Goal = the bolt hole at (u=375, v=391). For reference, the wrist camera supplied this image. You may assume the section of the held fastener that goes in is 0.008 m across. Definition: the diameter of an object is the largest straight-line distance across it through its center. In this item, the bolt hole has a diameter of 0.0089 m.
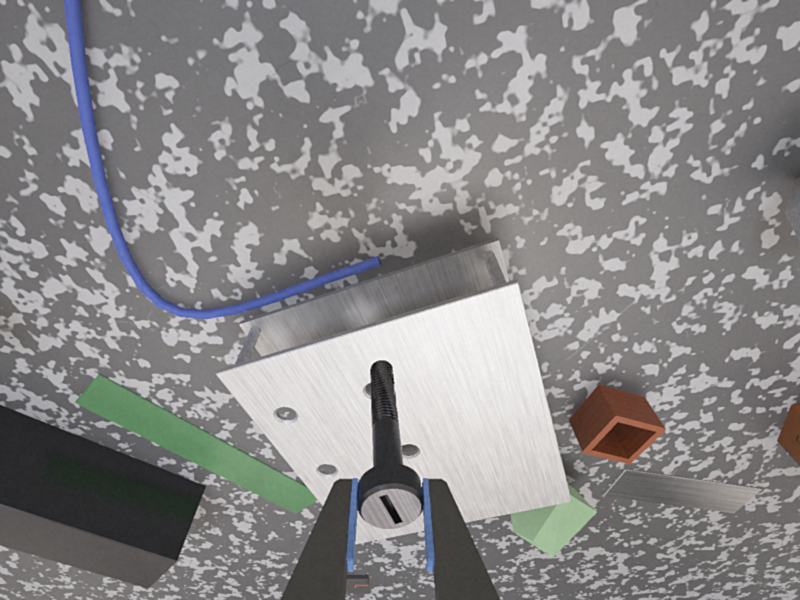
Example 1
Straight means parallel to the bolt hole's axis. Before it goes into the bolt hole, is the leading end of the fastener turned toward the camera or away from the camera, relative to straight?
away
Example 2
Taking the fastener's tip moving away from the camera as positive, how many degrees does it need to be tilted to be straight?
-7°
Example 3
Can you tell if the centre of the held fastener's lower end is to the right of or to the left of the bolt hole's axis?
right
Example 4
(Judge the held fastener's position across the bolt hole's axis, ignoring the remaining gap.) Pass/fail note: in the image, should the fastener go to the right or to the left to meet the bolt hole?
To the left
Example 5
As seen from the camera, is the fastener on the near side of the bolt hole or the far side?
near
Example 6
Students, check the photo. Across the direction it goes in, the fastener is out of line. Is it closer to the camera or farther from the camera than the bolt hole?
Closer
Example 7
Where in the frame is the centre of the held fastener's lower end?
(381, 368)
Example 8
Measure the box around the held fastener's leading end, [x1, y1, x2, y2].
[370, 359, 392, 378]
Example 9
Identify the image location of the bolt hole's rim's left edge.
(364, 390)
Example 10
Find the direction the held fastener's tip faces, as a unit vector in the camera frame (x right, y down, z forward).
[-0.06, -0.46, 0.88]
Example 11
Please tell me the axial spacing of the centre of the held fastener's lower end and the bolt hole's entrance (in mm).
19.1
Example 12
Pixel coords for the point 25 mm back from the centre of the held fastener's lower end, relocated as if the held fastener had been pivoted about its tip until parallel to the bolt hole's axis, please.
(380, 428)
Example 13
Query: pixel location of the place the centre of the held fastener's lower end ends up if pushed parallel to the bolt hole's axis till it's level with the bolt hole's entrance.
(382, 333)
